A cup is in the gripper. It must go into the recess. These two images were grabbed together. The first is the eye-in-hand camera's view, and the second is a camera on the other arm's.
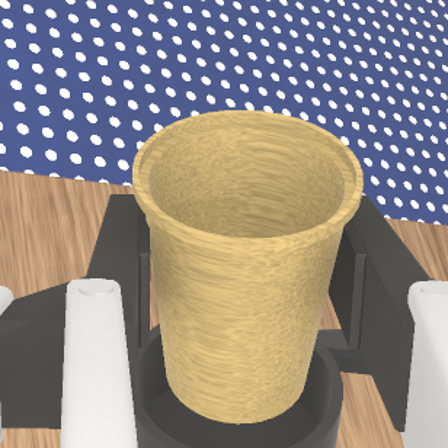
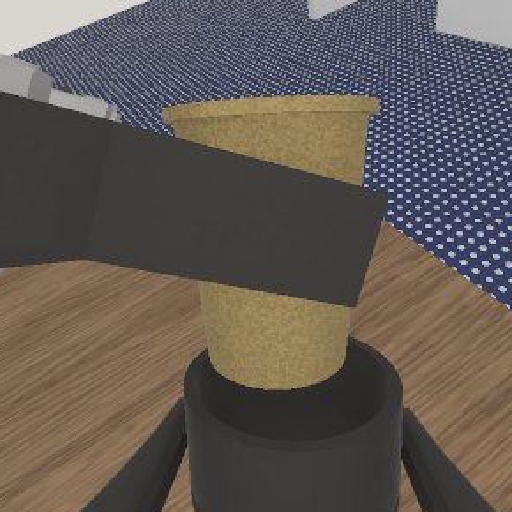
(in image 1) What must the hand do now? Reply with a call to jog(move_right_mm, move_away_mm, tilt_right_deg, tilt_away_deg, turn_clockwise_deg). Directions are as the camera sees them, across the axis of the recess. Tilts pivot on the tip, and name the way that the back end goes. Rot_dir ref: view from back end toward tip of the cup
jog(-0.3, 2.4, 0, 0, 0)
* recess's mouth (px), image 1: (233, 379)
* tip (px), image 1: (235, 369)
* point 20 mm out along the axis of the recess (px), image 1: (238, 298)
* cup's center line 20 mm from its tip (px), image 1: (240, 286)
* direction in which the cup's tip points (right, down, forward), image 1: [0.02, 0.81, 0.59]
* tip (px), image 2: (276, 349)
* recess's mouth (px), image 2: (289, 373)
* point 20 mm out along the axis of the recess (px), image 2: (287, 271)
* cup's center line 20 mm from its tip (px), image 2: (273, 245)
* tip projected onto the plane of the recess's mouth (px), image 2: (277, 374)
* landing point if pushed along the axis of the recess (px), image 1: (234, 389)
